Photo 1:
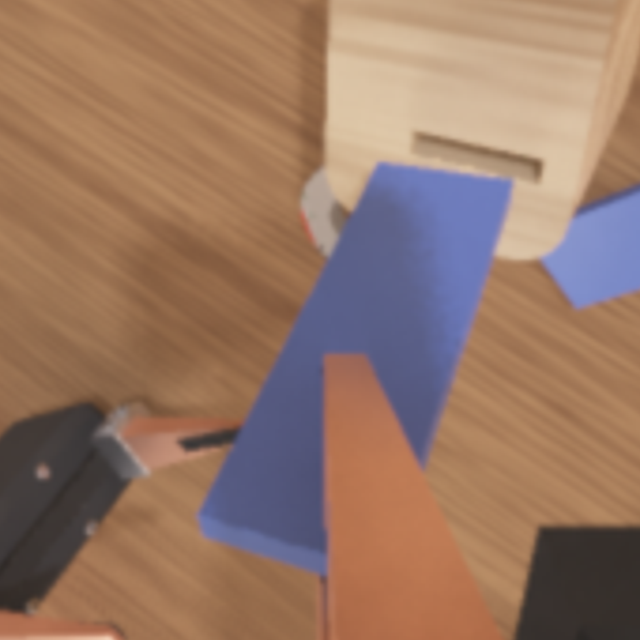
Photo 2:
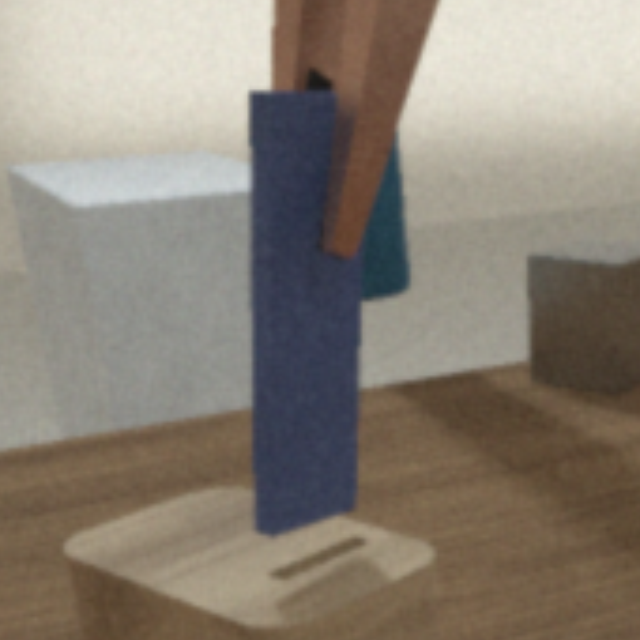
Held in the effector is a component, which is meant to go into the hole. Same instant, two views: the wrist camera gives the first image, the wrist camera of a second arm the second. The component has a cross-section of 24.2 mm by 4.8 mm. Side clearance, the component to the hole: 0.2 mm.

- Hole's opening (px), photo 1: [474, 157]
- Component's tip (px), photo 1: [443, 180]
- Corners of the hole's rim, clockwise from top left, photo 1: [412, 130], [544, 160], [539, 185], [410, 154]
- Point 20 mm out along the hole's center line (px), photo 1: [438, 214]
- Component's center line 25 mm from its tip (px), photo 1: [406, 269]
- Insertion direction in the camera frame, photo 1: [0.49, -0.54, 0.68]
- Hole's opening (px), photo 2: [320, 557]
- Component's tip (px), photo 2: [306, 520]
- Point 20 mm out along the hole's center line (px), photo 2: [309, 465]
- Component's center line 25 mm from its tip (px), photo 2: [307, 398]
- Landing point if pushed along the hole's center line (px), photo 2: [311, 562]
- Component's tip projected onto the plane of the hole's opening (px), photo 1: [460, 155]
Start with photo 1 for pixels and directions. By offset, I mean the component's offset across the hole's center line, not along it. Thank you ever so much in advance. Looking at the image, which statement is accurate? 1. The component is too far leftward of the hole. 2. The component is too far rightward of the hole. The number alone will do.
1
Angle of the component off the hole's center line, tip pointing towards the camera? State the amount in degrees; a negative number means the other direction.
+2
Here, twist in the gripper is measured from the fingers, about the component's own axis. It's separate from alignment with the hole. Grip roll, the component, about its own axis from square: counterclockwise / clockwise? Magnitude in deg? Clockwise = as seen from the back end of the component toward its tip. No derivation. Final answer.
2 deg counterclockwise
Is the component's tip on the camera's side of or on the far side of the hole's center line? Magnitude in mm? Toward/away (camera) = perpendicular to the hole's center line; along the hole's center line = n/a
1.3 mm to the far side
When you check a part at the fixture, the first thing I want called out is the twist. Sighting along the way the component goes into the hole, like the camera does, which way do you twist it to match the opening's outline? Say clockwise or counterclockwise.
clockwise
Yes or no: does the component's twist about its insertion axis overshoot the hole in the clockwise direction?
No
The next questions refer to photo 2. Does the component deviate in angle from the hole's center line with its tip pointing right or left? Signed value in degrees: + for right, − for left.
-7
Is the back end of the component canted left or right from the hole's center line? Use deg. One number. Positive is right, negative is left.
+7
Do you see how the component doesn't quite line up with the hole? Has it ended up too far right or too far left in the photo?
It's ended up too far left.
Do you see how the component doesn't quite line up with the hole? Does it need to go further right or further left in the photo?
It needs to go further right.
